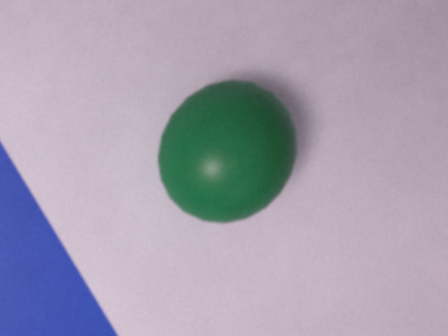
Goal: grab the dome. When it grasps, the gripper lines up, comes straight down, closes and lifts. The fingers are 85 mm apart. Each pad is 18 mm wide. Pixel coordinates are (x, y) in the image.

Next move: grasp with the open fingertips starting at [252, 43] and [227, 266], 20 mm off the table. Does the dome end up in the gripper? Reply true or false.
false
